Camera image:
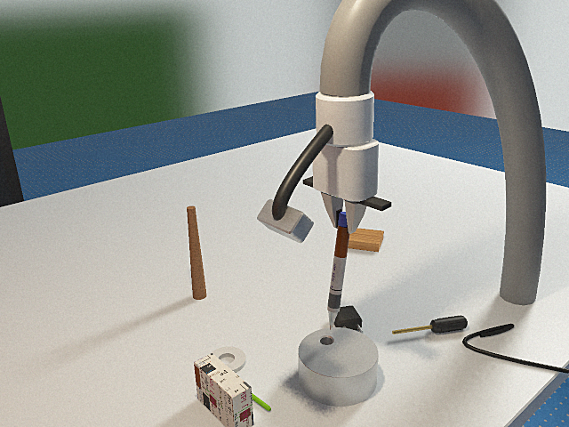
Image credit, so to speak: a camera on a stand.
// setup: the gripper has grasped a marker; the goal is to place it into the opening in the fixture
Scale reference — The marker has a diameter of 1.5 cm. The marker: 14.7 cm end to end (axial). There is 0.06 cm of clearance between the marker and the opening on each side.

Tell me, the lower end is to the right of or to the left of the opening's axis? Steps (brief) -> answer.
Lower end at (330, 329), opening at (326, 340)
Gap along the axis ≈ 16.4 mm
Pushed straight in, it lands at (330, 340)
Its miss has a component of 4.0 px to the right
Scale that way ≈ 0.82 px/mm
Offset = 4.0 / 0.82 = 4.9 mm
Answer: Right
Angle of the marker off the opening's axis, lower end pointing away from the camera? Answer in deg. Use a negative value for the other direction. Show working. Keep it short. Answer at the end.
If it were straight, the marker would be seen about 55° from end-on
It's seen about 62° from end-on
Its tail end leans 62 - 55 = 7° further from the camera, so its lower end points nearer to the camera
Answer: -7
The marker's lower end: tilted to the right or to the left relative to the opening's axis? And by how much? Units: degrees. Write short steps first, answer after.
Lower end at (330, 329)
50 mm back along its center line: (335, 291)
If it were straight, that would be at (330, 293)
The difference has a component of 4.7 px to the right
At about 0.85 px/mm, that's 4.7 / 0.85 = 5.5 mm
Its tail end leans asin(5.5 / 50) = 6° that way, so its lower end points to the left
Answer: 6° left
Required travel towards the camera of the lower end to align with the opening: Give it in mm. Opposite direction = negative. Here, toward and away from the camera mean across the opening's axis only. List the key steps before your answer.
Lower end at (330, 329), opening at (326, 340)
Gap along the axis ≈ 16.4 mm
Pushed straight in, it lands at (330, 340)
Its miss has a component of 0.6 px nearer to the camera
Scale that way ≈ 0.5 px/mm
Offset = 0.6 / 0.5 = 1.2 mm
Answer: -1.2
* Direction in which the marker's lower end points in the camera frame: [-0.10, 0.96, 0.27]
